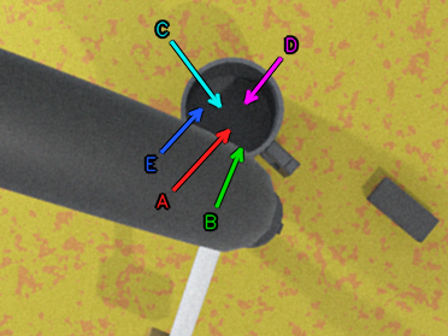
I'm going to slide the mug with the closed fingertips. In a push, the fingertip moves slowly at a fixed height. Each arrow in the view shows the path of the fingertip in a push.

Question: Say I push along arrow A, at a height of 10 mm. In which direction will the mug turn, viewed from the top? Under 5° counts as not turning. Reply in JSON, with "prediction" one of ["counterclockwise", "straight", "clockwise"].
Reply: {"prediction": "straight"}
